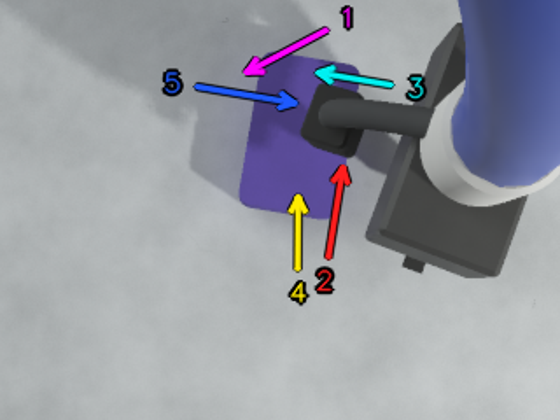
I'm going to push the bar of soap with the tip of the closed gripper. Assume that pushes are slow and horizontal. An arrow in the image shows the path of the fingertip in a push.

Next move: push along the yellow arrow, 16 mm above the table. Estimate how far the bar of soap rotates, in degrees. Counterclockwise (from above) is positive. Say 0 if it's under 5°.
0
